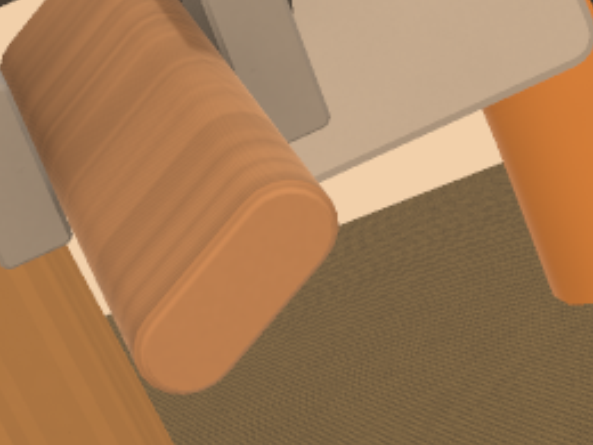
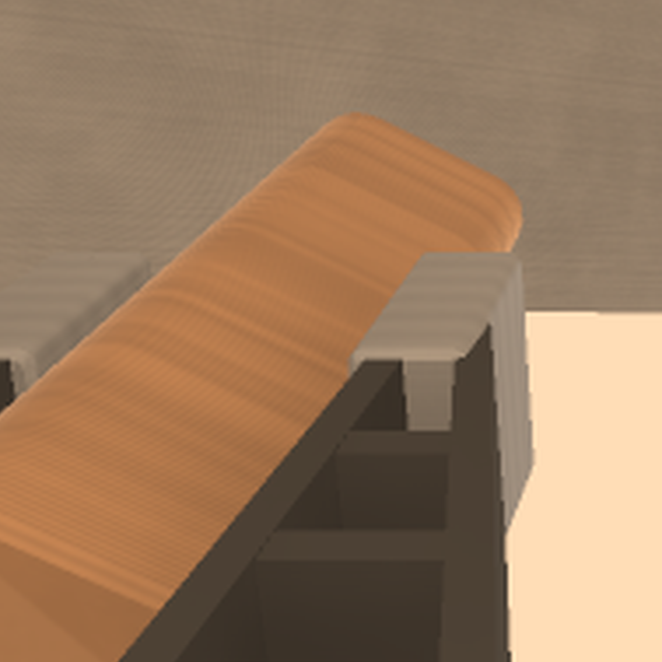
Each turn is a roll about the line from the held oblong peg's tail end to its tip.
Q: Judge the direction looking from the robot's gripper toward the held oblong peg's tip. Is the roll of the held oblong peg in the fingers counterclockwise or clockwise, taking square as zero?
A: Clockwise
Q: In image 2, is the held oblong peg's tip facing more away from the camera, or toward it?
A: Away
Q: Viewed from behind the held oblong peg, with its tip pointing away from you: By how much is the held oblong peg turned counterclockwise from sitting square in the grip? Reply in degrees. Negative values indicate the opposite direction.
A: -29
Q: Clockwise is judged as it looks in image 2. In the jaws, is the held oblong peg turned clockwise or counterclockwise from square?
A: Clockwise
